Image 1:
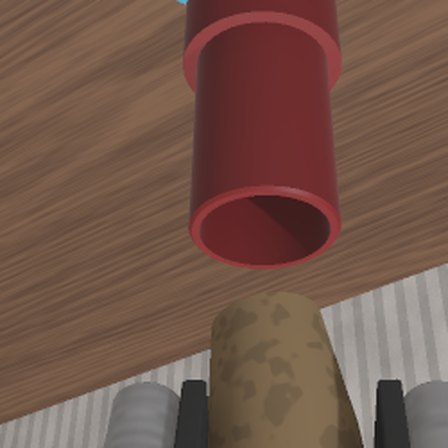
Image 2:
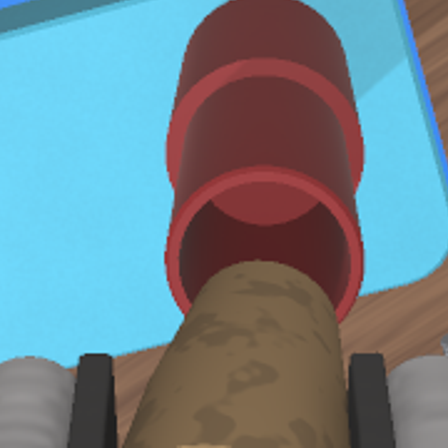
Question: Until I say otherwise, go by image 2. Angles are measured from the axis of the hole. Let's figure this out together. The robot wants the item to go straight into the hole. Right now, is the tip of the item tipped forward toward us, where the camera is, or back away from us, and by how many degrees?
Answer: Forward toward us, 4 degrees.
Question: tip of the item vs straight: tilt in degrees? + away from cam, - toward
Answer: -4°
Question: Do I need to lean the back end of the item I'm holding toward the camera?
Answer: Yes.
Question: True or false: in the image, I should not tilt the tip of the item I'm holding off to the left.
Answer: False
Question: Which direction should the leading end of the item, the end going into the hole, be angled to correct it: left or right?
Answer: left
